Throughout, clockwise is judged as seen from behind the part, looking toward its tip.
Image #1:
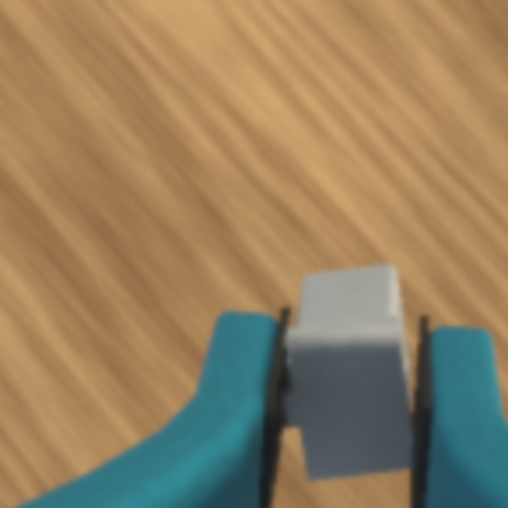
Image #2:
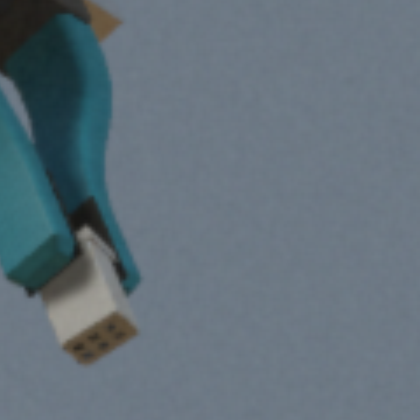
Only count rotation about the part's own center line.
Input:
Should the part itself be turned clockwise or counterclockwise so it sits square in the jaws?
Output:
clockwise

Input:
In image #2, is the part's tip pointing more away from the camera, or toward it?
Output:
toward

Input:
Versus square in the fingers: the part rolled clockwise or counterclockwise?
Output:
counterclockwise
